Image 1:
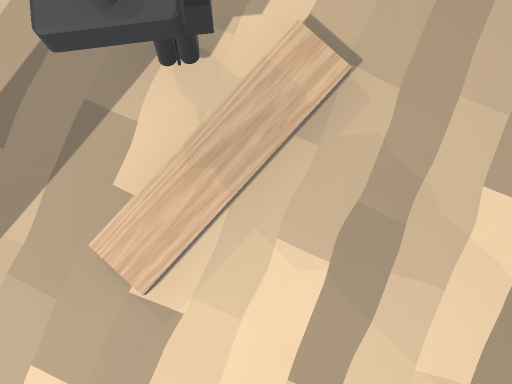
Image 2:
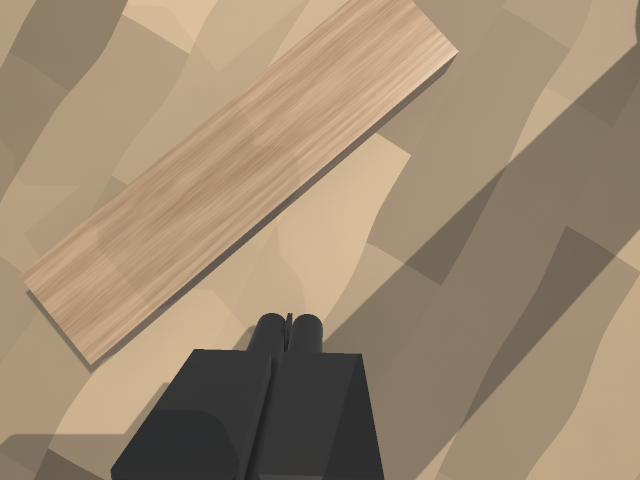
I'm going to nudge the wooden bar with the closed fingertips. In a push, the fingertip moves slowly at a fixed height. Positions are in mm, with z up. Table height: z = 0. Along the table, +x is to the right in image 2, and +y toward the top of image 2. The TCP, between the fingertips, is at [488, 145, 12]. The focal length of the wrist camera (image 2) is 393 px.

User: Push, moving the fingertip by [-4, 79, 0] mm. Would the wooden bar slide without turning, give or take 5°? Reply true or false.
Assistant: false
